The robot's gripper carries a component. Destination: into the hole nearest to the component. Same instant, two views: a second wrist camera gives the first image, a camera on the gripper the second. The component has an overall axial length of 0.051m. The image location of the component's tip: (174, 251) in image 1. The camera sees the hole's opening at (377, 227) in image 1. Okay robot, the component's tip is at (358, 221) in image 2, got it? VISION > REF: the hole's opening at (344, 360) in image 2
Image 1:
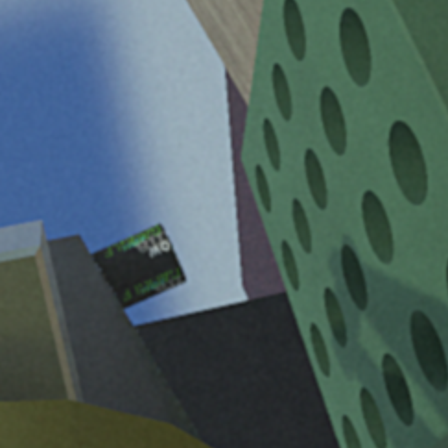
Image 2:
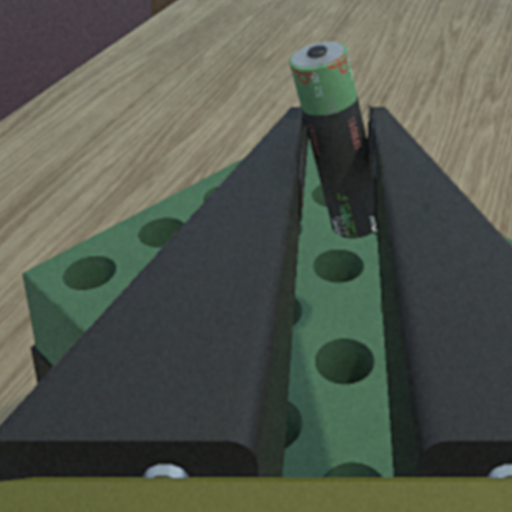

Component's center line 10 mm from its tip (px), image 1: (133, 270)
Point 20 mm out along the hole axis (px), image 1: (288, 247)
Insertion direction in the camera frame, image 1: [0.98, -0.22, 0.01]
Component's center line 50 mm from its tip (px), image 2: (317, 54)
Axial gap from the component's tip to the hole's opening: 44.7 mm
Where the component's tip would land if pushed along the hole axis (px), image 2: (356, 352)
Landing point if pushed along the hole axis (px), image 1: (370, 208)
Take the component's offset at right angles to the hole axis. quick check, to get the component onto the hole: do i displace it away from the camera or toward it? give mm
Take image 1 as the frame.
toward the camera, 1.2 mm
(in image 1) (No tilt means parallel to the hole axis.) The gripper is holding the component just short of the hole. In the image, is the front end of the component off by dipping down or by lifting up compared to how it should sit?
up
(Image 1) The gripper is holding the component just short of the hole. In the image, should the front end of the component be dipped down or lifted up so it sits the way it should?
down
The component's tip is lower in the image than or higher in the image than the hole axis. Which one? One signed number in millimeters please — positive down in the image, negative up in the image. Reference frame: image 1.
-4.4
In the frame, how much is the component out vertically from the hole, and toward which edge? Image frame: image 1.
4.4 mm, toward the top edge
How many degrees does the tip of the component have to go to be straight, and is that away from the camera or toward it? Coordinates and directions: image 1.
4°, away from the camera
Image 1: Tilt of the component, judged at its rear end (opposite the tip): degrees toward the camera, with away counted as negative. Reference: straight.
-4°
